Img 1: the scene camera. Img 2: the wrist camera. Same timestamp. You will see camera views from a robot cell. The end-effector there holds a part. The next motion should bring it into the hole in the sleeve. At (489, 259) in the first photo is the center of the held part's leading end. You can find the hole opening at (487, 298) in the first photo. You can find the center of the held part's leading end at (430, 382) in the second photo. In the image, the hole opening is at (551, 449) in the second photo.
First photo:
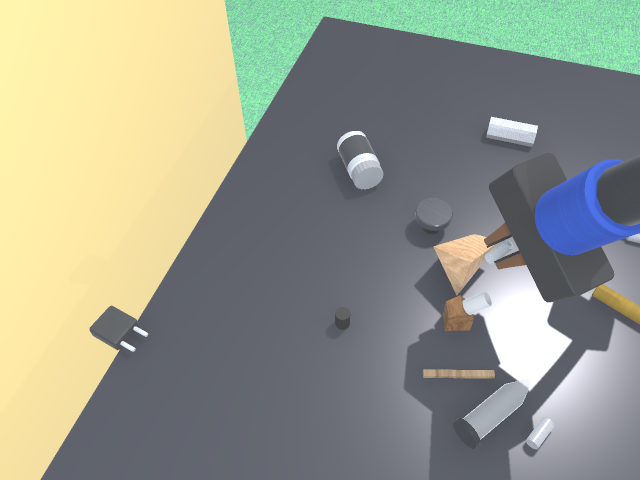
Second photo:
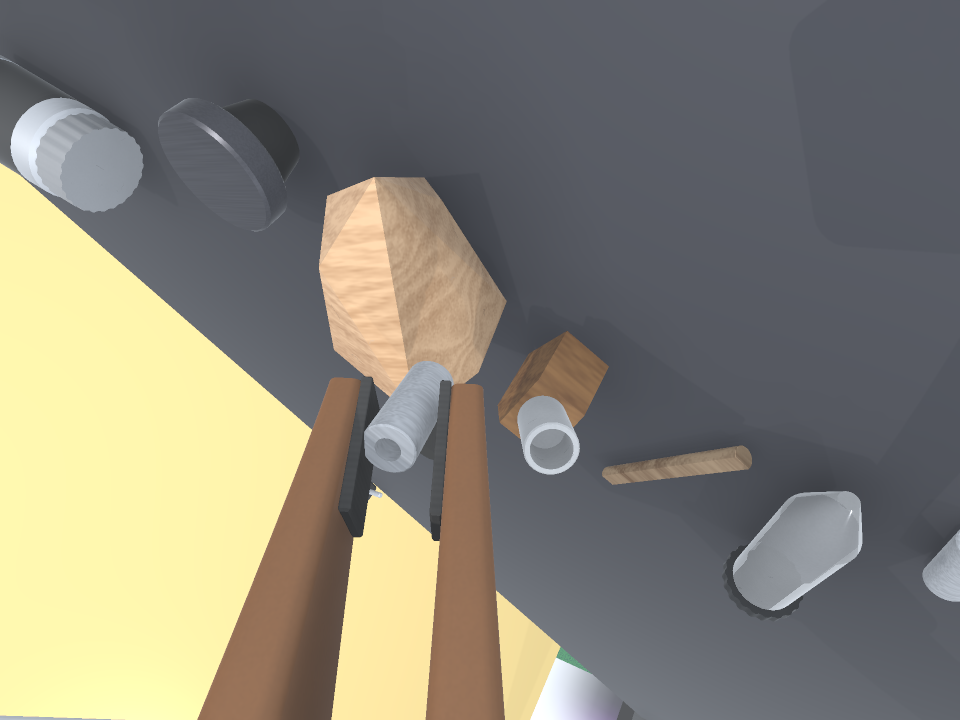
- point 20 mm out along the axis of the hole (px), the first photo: (506, 291)
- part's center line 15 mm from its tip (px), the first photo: (499, 251)
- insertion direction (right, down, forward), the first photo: [-0.75, 0.42, 0.52]
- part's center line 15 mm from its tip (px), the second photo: (409, 415)
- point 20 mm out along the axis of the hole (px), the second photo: (562, 483)
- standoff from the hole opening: 11.1 mm
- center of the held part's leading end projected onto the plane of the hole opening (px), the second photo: (434, 370)
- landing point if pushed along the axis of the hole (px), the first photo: (479, 264)
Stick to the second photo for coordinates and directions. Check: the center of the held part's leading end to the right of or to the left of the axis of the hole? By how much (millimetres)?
30.0 mm left
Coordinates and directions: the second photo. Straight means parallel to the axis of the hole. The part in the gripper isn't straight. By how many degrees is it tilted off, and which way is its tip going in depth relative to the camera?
11°, tip toward the camera
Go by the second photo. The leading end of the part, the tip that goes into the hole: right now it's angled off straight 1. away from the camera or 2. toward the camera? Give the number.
2
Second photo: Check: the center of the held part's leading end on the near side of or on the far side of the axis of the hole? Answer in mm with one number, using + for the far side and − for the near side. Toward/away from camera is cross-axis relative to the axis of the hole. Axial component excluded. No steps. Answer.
-25.6
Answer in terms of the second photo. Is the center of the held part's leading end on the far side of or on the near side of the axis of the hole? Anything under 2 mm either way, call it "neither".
near side
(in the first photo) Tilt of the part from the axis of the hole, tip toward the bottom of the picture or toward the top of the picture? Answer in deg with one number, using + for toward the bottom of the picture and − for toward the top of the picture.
+12
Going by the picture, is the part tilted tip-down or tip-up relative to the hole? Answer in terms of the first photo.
tip-down
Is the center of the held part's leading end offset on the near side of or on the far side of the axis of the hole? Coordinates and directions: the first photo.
far side
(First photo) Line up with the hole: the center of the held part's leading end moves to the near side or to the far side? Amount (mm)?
19.9 mm to the near side
